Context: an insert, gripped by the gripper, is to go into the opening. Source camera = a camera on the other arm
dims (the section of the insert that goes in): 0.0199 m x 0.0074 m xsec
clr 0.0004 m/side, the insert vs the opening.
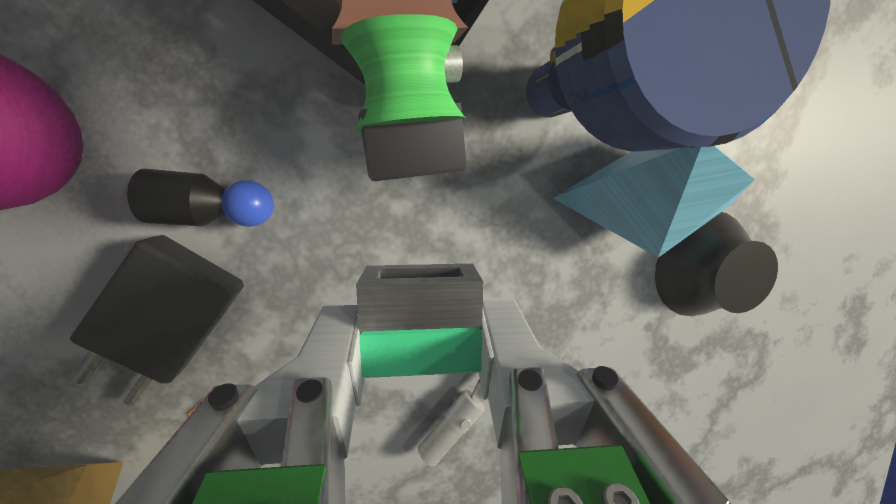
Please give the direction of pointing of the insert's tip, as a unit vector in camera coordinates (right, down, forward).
[0.11, 0.96, 0.25]
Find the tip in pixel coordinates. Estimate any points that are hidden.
(417, 175)
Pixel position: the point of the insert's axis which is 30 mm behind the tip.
(397, 17)
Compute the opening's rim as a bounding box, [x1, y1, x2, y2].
[376, 267, 463, 278]
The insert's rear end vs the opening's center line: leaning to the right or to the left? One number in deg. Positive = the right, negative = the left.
-6
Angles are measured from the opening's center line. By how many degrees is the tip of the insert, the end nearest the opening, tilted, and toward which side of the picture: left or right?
6° to the right
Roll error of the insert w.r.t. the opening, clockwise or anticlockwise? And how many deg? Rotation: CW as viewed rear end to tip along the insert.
Anticlockwise, 13 deg
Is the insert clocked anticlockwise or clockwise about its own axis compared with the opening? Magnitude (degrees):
Anticlockwise, 13 deg
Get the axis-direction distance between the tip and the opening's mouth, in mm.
24 mm
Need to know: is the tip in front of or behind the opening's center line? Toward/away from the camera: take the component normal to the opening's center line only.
In front
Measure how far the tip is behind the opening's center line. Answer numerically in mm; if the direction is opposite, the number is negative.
-7
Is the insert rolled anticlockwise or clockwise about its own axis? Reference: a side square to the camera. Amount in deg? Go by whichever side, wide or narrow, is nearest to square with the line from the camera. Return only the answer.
Anticlockwise, 12 deg
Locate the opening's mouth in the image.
(420, 272)
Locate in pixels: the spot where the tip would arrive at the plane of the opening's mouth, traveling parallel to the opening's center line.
(419, 281)
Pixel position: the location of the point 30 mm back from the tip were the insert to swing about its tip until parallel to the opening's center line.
(414, 18)
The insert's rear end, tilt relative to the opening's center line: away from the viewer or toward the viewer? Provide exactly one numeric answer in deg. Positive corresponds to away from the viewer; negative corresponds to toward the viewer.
-1
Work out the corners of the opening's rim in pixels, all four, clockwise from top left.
(380, 269), (459, 267), (463, 276), (376, 278)
